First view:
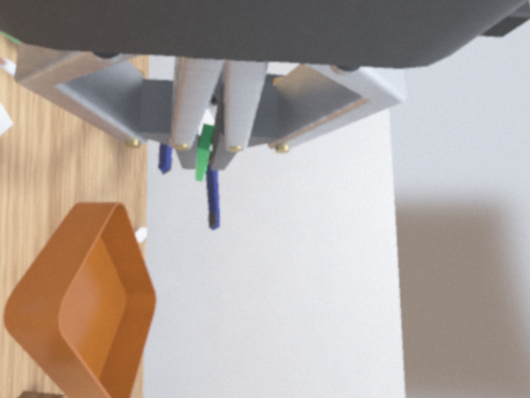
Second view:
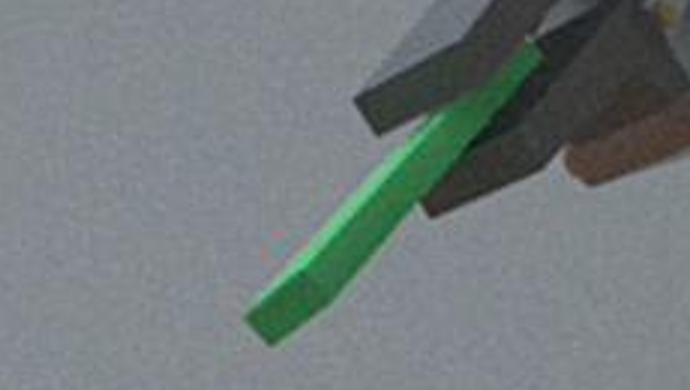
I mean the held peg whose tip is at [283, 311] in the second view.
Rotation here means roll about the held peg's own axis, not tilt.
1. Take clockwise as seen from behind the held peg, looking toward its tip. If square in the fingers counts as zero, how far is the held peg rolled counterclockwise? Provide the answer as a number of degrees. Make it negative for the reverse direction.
-11
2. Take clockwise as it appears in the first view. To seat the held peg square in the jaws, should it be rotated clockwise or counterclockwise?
Counterclockwise
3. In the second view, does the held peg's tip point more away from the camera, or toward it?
Toward
